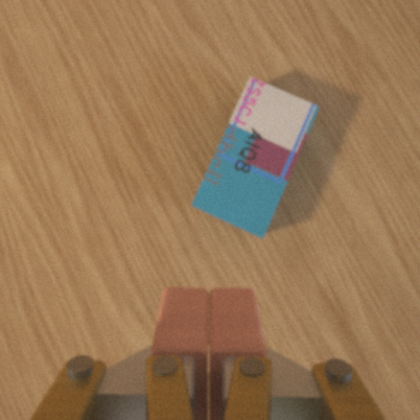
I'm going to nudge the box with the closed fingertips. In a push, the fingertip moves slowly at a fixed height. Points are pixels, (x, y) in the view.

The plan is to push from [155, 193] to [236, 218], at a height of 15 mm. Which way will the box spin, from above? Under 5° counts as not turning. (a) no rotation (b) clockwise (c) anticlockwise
c
